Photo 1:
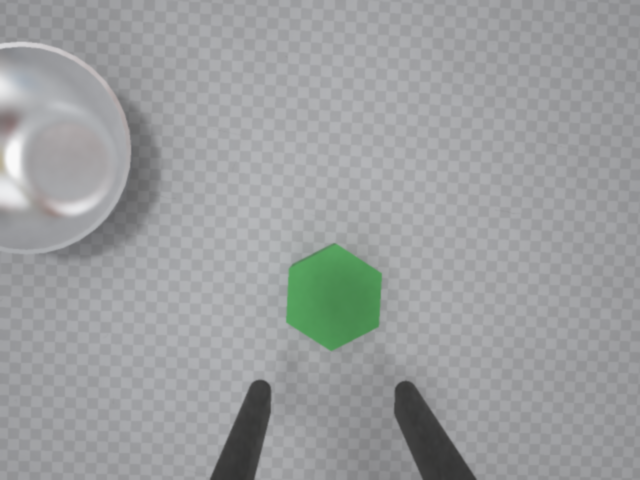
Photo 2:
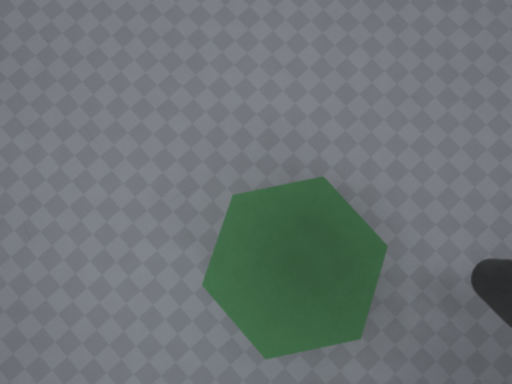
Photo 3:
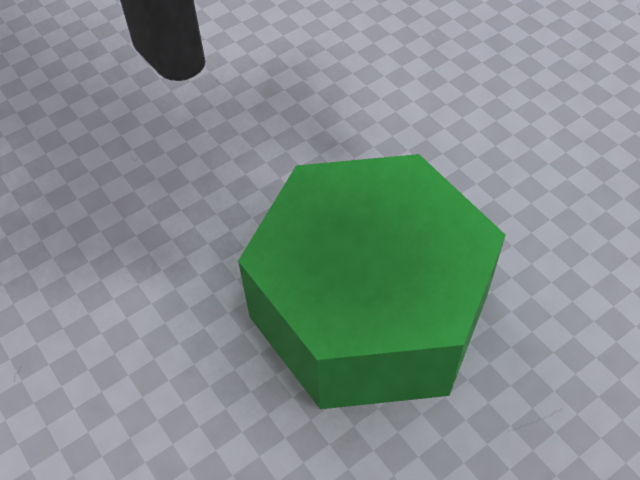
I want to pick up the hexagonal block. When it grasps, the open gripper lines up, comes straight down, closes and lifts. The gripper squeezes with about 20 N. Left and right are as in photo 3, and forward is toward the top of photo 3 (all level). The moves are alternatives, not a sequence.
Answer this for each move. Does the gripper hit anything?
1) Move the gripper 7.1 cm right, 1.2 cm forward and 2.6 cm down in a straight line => No.
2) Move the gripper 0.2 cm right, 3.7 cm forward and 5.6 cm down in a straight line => No.
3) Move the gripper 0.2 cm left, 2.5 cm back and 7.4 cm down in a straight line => Yes.
